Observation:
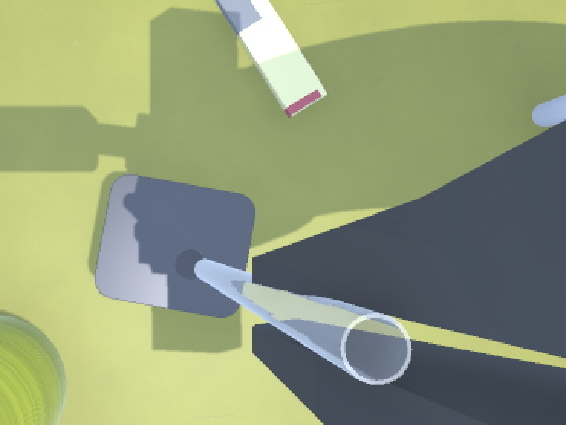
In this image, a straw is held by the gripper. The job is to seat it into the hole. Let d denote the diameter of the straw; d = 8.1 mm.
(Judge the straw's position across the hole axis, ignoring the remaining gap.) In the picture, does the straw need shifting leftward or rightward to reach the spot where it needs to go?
It needs shifting leftward.
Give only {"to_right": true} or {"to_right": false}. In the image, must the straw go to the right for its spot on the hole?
{"to_right": false}
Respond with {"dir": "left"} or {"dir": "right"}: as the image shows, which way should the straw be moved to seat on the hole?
{"dir": "left"}
